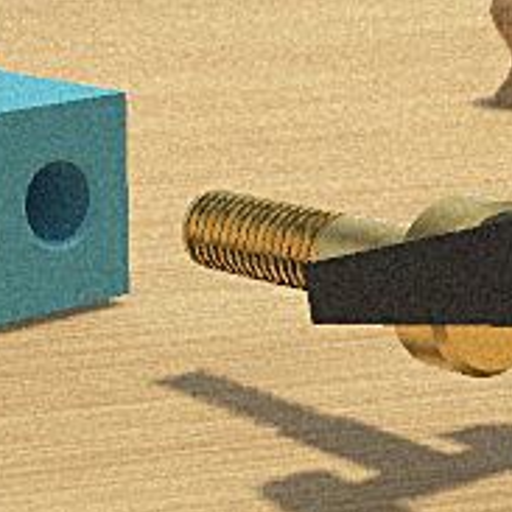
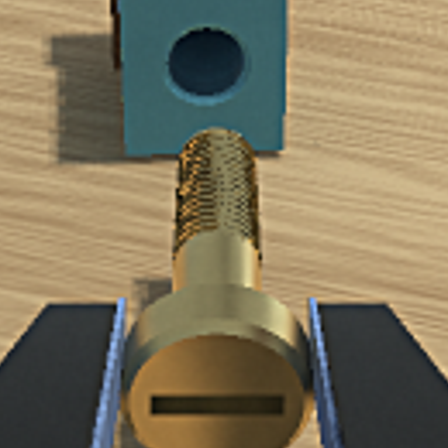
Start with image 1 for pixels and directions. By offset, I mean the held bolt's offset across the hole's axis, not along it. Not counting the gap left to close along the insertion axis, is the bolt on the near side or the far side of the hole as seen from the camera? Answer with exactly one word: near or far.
near
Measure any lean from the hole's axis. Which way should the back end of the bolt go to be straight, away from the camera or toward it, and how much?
Away from the camera, 5 degrees.
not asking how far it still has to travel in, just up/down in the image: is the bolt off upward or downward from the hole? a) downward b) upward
b
